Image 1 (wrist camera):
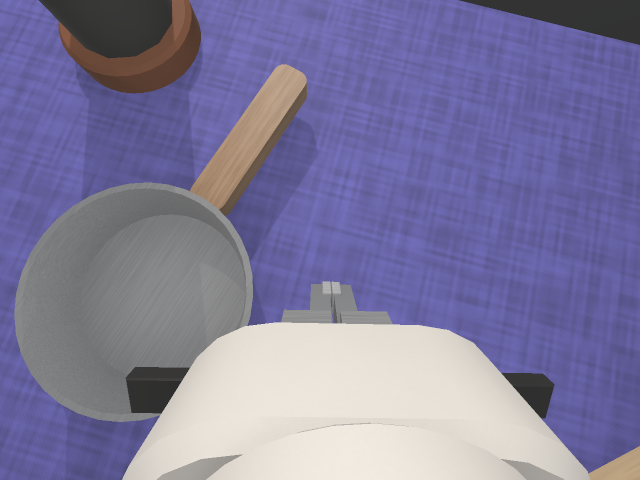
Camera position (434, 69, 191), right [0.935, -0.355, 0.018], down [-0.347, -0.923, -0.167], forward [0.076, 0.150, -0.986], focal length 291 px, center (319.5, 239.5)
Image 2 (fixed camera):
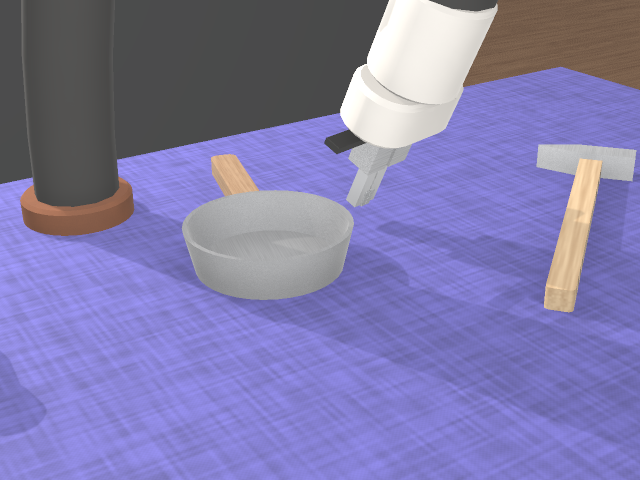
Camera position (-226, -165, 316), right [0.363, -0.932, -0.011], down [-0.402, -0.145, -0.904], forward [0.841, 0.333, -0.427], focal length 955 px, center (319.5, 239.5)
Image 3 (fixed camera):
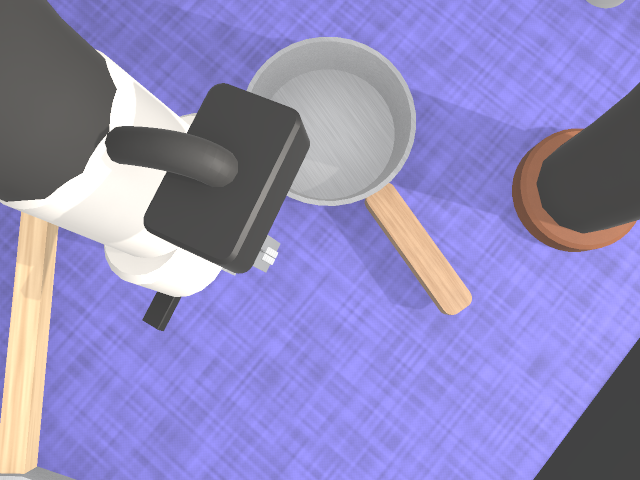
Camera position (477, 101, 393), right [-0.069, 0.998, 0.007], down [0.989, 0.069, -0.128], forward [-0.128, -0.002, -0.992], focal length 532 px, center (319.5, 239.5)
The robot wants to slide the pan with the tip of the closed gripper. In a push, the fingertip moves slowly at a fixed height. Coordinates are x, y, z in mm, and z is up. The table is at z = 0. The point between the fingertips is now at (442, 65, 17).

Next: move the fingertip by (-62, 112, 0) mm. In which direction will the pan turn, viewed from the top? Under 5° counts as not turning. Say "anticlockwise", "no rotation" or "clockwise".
anticlockwise

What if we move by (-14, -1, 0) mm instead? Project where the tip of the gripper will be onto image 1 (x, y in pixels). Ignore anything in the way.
(308, 301)
